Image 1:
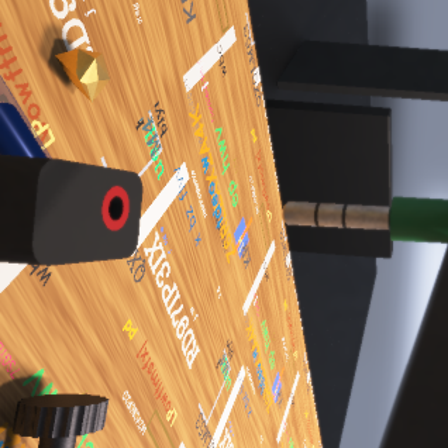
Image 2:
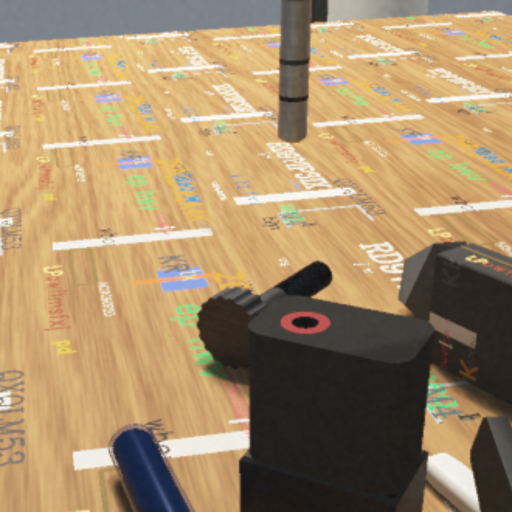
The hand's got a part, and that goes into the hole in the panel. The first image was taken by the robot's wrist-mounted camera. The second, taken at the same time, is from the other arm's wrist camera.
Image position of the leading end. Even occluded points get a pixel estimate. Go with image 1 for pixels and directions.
(284, 212)
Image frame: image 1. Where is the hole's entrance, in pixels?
(116, 208)
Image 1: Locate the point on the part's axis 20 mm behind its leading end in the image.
(356, 216)
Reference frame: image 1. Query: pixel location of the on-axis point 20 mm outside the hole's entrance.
(189, 213)
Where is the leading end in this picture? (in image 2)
(292, 140)
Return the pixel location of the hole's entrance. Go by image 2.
(305, 322)
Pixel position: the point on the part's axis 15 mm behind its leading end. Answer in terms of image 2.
(294, 69)
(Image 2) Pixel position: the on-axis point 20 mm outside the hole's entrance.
(307, 245)
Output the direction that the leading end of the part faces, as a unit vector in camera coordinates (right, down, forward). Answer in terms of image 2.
[0.03, 0.86, 0.51]
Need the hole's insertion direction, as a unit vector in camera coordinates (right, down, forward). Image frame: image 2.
[0.04, 0.87, 0.49]
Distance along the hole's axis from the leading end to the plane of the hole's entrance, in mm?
44.7 mm
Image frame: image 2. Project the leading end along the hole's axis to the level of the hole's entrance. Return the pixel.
(288, 323)
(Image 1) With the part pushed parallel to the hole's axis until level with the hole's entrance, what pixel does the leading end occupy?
(124, 201)
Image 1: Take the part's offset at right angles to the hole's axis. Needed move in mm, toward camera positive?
3.4 mm
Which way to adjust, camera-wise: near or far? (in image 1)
Near.
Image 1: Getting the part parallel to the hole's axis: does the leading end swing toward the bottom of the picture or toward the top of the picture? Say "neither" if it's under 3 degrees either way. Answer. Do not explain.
neither
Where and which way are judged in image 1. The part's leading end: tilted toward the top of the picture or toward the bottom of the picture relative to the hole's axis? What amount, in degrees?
down, 1 degree
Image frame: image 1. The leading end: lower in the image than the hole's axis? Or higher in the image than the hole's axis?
higher
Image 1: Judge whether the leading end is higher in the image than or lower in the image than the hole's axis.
higher
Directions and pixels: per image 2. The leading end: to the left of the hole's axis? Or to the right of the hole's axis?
left
